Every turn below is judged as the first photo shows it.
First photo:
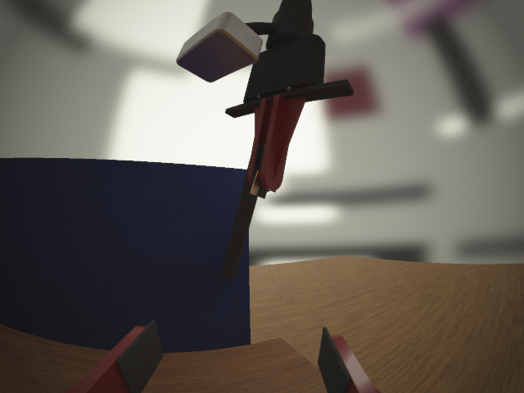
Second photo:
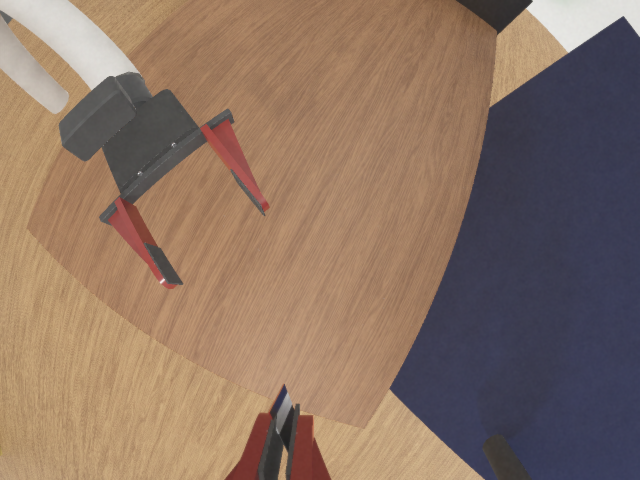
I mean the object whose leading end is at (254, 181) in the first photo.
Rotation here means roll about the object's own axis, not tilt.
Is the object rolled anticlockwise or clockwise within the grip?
Clockwise
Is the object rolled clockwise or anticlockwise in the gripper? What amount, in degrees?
Clockwise, 9°
